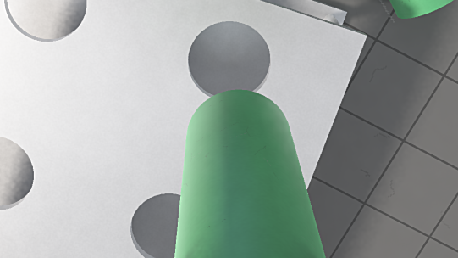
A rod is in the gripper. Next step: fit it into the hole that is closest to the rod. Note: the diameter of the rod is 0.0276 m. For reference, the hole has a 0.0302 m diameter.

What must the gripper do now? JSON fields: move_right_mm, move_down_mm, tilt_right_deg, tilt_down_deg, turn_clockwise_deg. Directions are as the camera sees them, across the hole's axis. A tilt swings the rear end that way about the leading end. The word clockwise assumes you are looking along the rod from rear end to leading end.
{"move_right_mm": -0.9, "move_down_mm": 0.4, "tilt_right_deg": 0, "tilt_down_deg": 0, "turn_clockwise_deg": 0}
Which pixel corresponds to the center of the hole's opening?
(229, 61)
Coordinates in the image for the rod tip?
(238, 139)
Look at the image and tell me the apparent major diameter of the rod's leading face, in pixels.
105 px
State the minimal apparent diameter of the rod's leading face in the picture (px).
99 px
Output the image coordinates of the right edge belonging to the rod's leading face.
(291, 140)
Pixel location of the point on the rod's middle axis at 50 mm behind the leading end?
(246, 228)
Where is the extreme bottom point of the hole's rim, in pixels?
(228, 101)
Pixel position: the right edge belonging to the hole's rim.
(270, 62)
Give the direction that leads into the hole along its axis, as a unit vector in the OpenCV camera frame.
[0.05, -0.20, 0.98]
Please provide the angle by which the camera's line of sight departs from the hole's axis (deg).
15°
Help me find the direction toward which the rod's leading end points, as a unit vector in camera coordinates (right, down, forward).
[0.05, -0.20, 0.98]
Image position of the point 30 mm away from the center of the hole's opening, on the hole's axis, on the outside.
(231, 85)
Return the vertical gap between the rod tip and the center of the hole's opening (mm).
80.6 mm
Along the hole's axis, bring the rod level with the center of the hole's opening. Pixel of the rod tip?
(231, 60)
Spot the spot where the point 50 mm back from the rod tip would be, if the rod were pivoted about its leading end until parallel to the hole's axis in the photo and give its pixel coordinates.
(246, 228)
